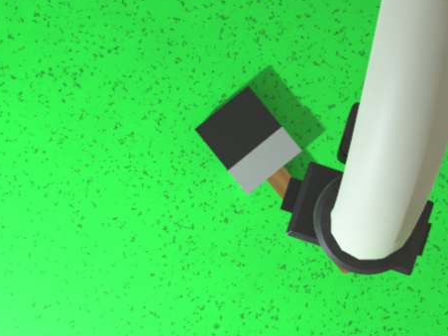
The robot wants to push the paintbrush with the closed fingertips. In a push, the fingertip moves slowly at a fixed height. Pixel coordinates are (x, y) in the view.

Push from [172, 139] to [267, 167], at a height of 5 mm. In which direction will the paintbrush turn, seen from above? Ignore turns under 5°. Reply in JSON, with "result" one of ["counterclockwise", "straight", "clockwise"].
{"result": "clockwise"}
